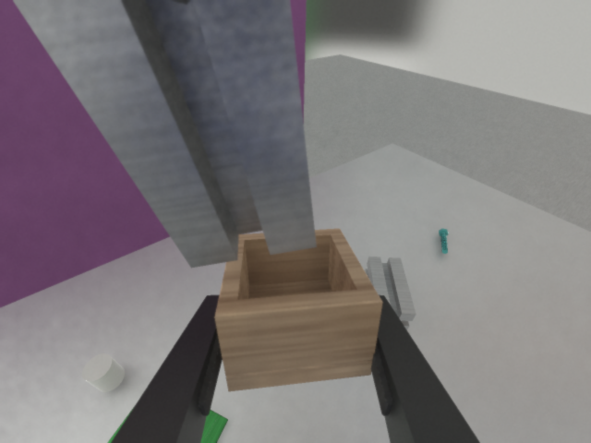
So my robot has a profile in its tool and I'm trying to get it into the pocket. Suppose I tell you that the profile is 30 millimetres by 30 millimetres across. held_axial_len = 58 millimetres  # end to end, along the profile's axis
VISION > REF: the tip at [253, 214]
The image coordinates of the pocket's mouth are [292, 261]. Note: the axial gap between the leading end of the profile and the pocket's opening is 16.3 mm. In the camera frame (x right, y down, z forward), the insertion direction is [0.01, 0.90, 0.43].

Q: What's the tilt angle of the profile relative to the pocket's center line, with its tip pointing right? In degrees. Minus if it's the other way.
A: +8
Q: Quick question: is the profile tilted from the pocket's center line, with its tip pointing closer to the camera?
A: No
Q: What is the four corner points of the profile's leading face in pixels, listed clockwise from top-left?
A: [206, 190], [300, 174], [316, 247], [191, 268]
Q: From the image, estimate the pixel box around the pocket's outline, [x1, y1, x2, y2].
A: [237, 234, 357, 299]
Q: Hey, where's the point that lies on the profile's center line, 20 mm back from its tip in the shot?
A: [233, 150]
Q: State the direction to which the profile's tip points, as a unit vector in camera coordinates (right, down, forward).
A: [0.12, 0.71, 0.70]
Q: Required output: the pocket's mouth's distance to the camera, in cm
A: 8.4 cm
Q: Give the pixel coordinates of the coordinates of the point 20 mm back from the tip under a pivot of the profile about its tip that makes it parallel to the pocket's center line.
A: [247, 139]
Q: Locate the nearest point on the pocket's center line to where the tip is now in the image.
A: [291, 212]
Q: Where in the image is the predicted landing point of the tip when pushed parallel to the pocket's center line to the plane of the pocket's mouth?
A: [258, 264]
